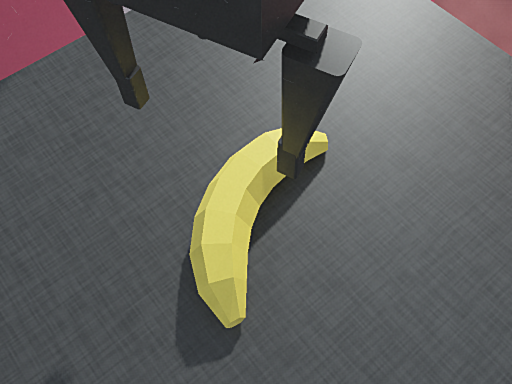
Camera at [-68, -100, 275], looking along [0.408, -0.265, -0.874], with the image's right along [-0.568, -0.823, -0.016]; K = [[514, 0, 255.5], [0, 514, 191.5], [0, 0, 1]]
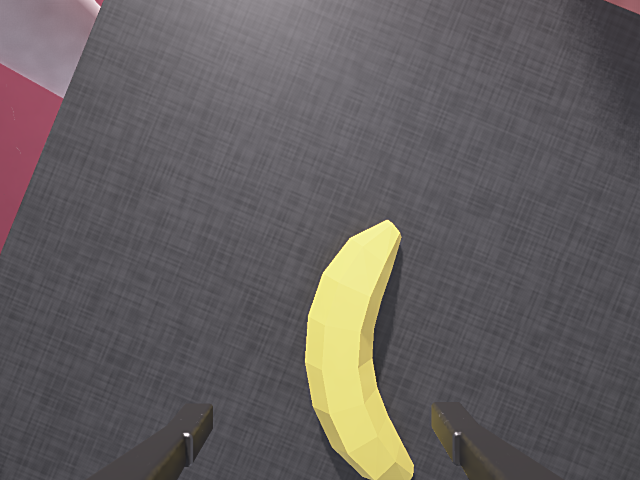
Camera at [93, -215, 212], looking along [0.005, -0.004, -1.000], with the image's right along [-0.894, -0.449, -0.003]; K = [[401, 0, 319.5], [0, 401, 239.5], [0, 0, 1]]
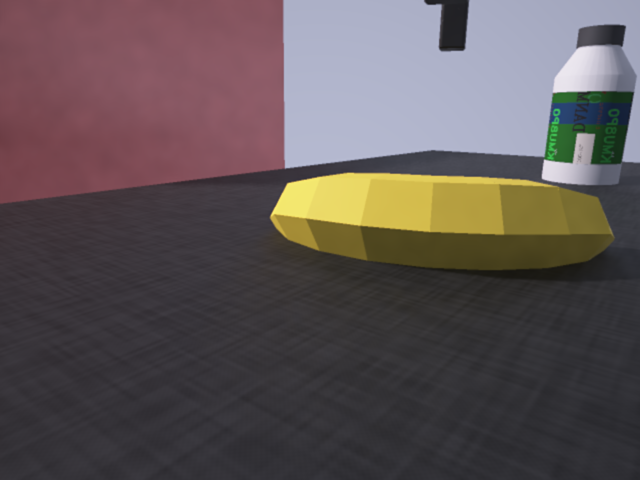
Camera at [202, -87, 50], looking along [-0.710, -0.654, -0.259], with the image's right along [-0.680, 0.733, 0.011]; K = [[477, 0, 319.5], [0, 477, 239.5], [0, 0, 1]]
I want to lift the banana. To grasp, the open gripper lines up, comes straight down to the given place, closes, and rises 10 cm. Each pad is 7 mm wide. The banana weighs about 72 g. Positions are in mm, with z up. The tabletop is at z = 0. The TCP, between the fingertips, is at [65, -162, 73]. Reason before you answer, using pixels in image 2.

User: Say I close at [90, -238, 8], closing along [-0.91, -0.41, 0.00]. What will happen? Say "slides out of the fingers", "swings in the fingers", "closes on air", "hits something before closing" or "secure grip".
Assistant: Open fingertips: [272, 201] and [419, 207]
Their height above the table: 8 mm
Way in: clear.
Between the pads: nothing. They close 5 mm to the side of it.
Answer: closes on air
